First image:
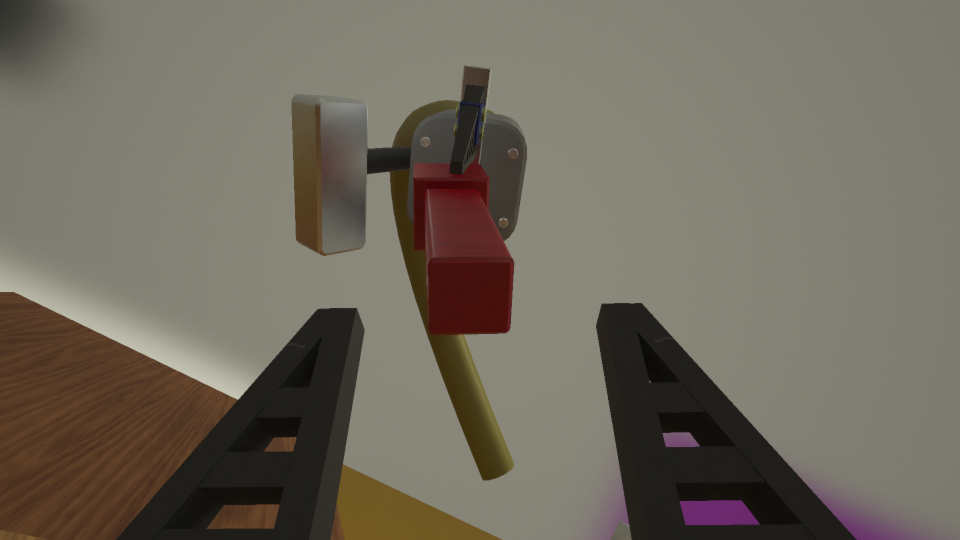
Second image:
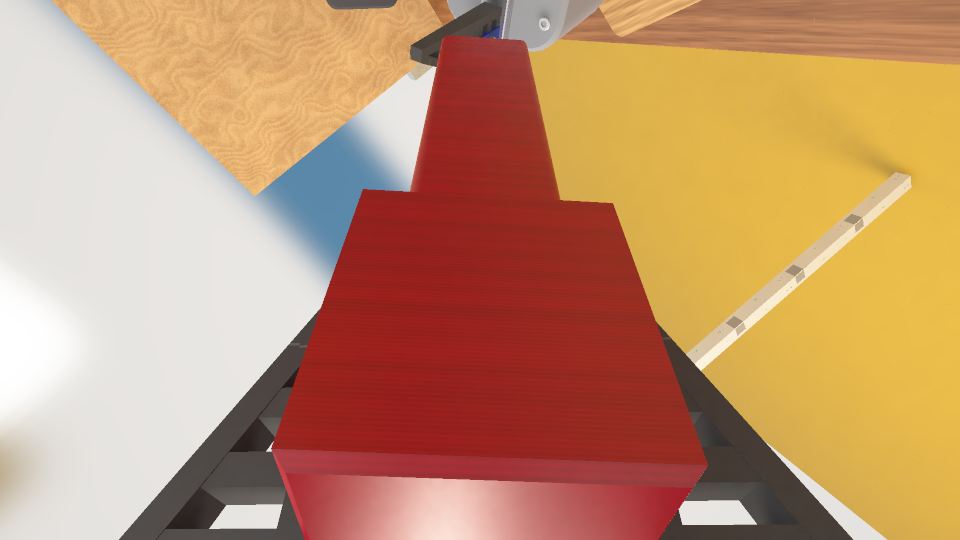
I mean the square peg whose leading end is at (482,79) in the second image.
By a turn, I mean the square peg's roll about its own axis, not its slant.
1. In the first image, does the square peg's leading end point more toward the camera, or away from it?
toward

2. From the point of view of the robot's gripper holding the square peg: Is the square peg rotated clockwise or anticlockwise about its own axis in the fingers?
clockwise
